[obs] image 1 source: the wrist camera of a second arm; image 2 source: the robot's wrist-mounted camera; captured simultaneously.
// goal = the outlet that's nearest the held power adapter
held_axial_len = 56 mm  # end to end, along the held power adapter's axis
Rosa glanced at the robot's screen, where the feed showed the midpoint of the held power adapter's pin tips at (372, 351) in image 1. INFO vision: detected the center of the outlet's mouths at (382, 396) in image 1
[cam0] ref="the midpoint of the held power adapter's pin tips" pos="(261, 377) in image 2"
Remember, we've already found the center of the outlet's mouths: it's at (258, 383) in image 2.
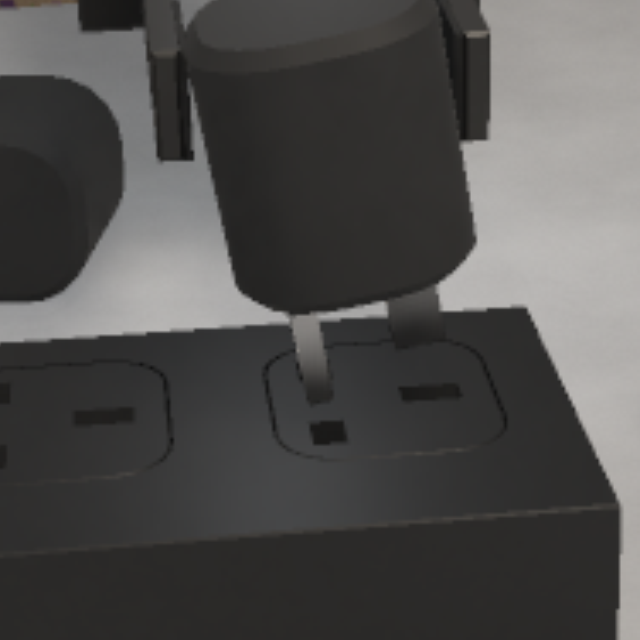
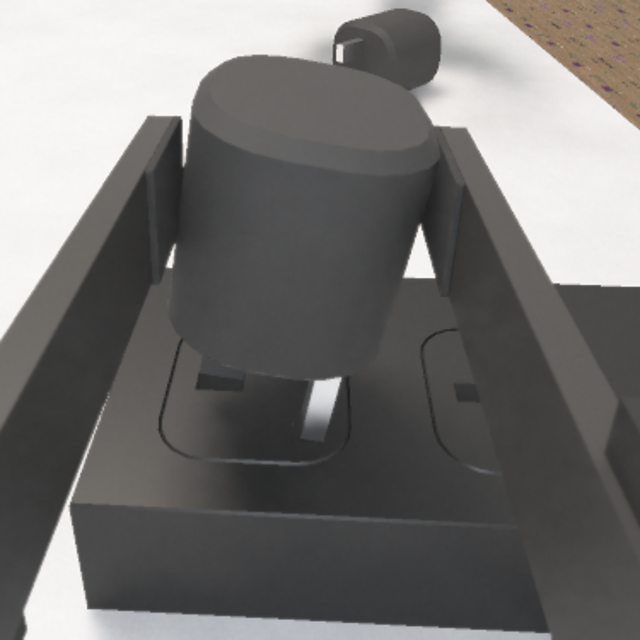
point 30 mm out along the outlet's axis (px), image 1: (378, 212)
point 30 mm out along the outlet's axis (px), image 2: (259, 252)
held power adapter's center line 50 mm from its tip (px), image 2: (313, 132)
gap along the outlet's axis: 5 mm
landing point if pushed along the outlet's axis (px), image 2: (261, 399)
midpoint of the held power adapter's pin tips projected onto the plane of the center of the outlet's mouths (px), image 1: (373, 383)

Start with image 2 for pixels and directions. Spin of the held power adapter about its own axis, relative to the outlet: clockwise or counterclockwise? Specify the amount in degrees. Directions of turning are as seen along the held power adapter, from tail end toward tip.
0°

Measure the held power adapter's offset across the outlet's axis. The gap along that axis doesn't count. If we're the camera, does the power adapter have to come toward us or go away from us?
away from us

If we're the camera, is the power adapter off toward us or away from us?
toward us

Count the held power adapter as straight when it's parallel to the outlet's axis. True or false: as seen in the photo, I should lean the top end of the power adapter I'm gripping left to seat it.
True

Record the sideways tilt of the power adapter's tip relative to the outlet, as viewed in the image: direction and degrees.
Left, 9°

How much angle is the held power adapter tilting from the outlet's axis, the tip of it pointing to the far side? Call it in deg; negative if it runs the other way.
0

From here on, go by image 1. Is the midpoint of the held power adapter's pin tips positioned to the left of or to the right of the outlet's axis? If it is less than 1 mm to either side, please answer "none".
left

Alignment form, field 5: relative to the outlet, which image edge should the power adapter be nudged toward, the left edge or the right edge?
Right edge
